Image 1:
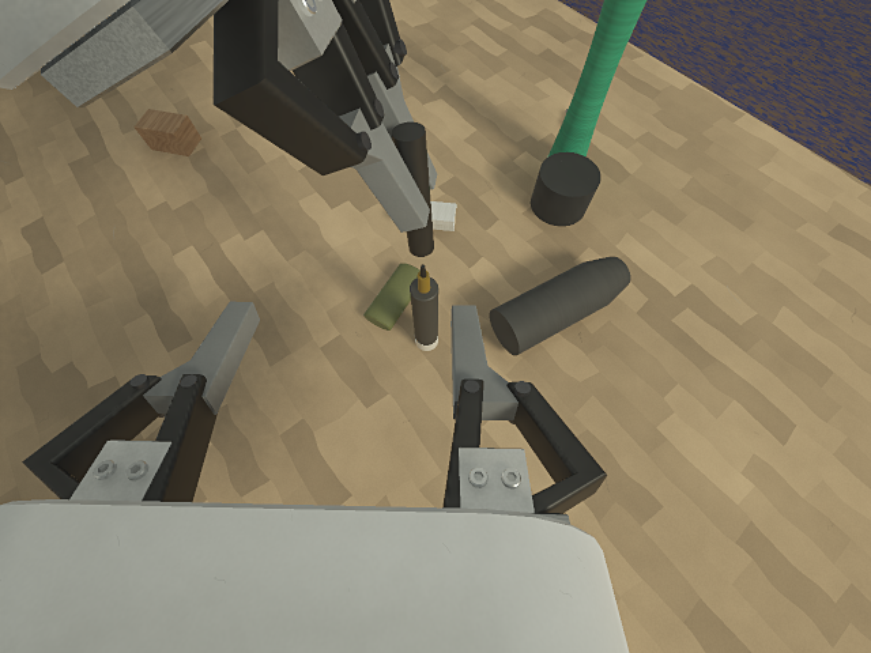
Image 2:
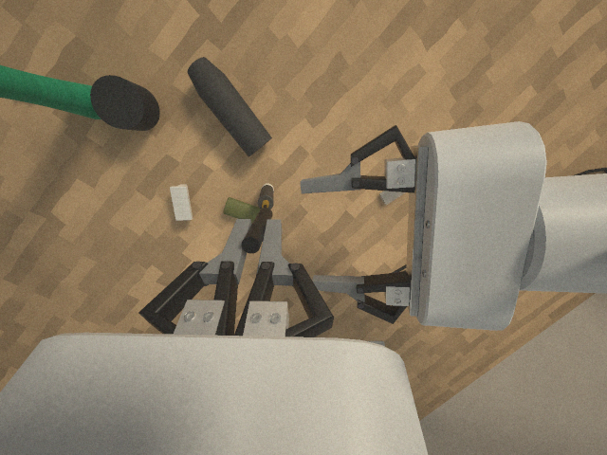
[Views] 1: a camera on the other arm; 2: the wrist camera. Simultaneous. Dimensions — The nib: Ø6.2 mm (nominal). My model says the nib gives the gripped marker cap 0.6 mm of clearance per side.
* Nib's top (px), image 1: x=422, y=266
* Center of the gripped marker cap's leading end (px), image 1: x=421, y=248
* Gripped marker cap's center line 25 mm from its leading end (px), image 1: x=416, y=199
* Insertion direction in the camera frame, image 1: [0.01, 0.44, 0.90]
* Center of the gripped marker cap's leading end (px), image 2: x=265, y=213
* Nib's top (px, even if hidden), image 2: x=264, y=208
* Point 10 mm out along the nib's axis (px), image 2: x=264, y=212
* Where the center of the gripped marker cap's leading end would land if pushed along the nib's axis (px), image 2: x=266, y=208
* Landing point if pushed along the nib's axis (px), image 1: x=422, y=268

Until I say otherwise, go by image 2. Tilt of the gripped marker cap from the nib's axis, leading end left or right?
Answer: Right

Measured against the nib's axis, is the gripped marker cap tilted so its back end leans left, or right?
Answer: Left

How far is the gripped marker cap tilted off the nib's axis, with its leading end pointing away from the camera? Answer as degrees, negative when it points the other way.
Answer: -5

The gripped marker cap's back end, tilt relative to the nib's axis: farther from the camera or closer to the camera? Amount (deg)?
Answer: 5° farther

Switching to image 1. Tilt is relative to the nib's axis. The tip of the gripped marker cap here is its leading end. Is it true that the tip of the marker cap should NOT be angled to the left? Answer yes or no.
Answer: no
